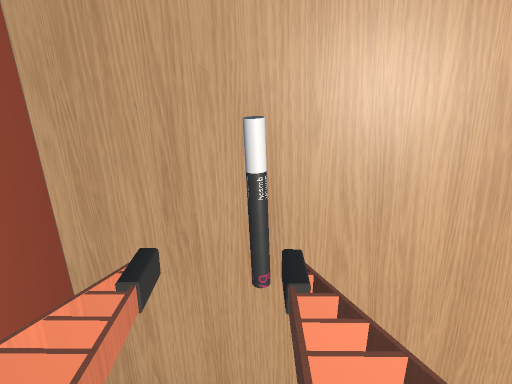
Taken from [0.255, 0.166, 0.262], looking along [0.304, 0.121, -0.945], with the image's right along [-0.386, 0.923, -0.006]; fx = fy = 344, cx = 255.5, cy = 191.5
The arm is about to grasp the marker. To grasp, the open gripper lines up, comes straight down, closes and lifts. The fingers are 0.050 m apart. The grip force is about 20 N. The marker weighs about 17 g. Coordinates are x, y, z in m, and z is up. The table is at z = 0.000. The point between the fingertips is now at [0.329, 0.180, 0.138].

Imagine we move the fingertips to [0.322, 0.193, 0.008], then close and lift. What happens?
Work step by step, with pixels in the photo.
Open fingertips: [224, 172] and [289, 173]
Their height above the table: 0.008 m
Way in: clear.
The fingers overlap it by 0.008 m from their tips.
Width at the pads: 0.016 m
Once gripped, the pads press on it about 5° from head-on.
Weight: about 17 g
Center of mass: [257, 206], 0.029 m horizontally from the middle of where it's gripped
The pads can hold that.
Answer: It's held firmly, and lifts cleanly.

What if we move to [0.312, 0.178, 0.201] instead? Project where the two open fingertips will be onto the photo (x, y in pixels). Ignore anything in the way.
[94, 343] and [318, 345]

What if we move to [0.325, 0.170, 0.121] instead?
[149, 228] and [261, 229]

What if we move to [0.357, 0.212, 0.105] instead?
[217, 291] and [310, 292]

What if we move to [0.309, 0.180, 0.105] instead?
[190, 193] and [293, 194]

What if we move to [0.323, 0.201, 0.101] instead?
[221, 228] and [318, 228]

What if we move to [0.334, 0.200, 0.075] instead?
[217, 224] and [301, 225]

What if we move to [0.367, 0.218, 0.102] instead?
[221, 307] and [311, 307]
